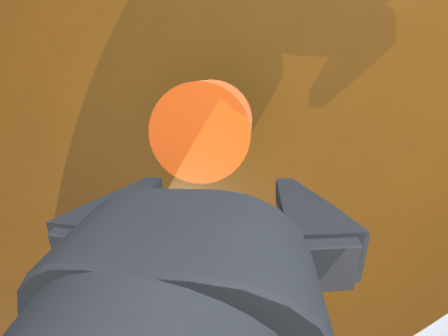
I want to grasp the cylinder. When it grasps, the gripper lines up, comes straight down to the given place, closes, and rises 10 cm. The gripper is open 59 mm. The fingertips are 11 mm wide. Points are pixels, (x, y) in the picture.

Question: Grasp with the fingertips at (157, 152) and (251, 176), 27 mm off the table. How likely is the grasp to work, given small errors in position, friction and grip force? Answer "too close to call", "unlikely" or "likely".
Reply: unlikely
